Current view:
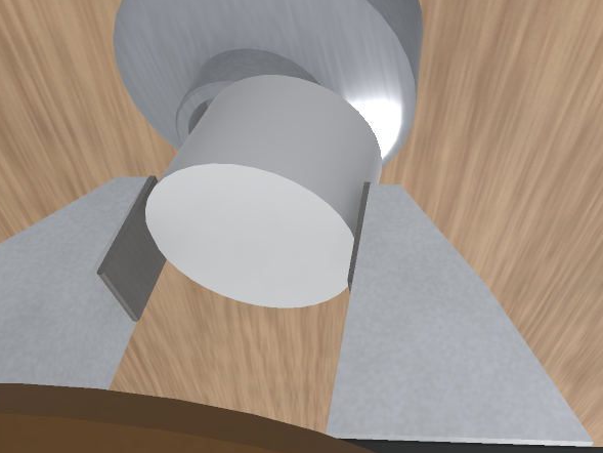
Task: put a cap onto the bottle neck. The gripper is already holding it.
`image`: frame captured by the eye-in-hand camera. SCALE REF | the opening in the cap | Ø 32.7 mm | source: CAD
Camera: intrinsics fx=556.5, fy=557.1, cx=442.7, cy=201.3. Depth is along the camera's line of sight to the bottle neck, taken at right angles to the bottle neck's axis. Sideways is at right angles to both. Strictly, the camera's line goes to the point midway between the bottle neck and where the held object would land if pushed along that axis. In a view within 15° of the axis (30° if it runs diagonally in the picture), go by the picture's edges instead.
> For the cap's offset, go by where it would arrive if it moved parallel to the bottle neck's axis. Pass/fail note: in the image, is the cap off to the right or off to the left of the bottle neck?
Off to the right
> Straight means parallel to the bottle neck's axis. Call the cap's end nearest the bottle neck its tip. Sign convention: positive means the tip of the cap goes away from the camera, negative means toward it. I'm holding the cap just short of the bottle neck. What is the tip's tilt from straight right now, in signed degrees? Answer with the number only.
2
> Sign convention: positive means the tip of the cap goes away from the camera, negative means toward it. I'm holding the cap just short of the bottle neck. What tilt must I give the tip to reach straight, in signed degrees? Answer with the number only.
-2
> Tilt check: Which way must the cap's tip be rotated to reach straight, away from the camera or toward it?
The tip must be rotated 2° toward the camera.
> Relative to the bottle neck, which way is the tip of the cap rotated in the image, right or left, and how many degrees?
Right, 4 degrees
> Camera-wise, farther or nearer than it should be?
Nearer
